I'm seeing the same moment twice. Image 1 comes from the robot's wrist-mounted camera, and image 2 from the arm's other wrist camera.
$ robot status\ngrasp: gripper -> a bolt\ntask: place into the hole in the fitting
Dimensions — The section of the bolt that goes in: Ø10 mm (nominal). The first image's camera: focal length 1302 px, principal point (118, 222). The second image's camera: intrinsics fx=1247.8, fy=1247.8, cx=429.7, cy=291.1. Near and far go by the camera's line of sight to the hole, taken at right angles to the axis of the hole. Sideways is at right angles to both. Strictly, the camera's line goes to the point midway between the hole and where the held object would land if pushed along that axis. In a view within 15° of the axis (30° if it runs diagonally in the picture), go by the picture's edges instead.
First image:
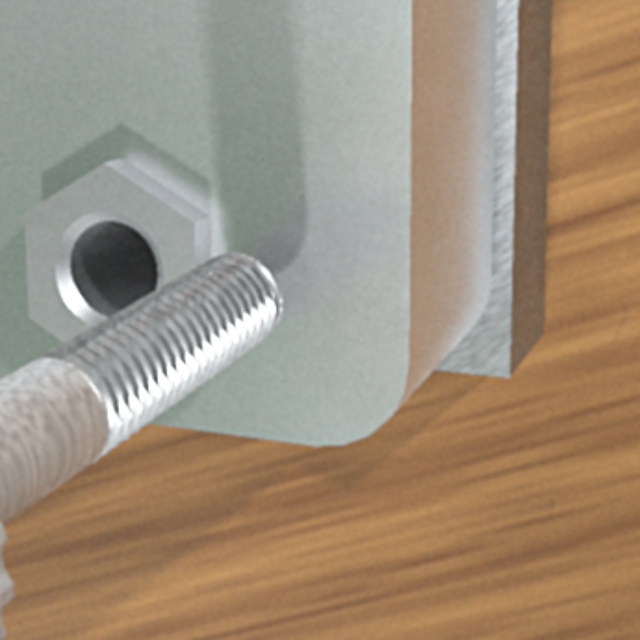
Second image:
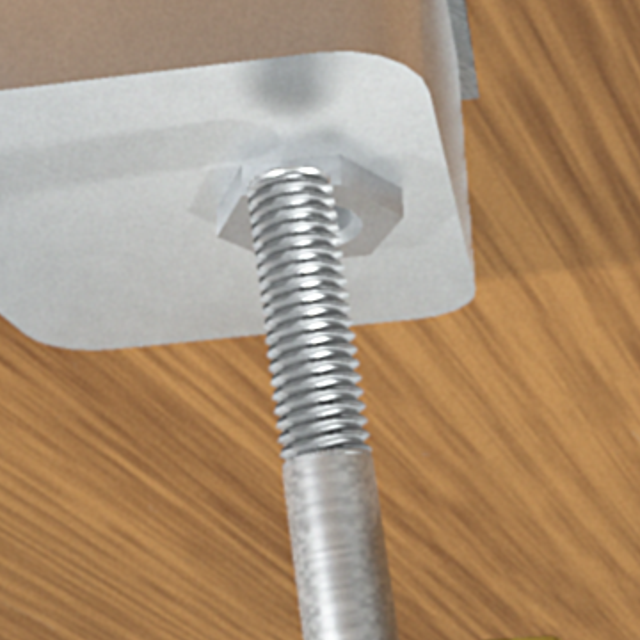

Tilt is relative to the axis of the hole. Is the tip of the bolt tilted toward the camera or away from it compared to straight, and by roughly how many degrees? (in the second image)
Toward the camera, 4.5°

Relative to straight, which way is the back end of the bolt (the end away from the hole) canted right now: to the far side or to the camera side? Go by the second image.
Far side

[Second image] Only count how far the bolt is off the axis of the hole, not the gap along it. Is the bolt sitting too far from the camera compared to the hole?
No

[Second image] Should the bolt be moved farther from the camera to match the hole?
Yes

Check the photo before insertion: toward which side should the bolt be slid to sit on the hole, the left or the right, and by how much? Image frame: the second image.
The right, 2.4 mm

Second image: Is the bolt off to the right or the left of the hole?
It's off to the left.
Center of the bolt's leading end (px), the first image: (240, 296)
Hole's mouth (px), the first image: (108, 271)
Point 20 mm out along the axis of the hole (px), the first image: (12, 313)
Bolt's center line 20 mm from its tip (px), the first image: (139, 362)
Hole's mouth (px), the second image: (309, 227)
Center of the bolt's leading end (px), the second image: (288, 181)
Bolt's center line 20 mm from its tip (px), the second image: (311, 348)
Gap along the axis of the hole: 2.1 mm
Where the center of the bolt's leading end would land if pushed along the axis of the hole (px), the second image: (288, 165)
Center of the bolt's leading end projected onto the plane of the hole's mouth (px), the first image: (248, 292)

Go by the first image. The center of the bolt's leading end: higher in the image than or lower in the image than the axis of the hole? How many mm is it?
8.7 mm lower

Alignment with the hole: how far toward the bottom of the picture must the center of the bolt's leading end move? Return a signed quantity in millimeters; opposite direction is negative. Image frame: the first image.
-8.7
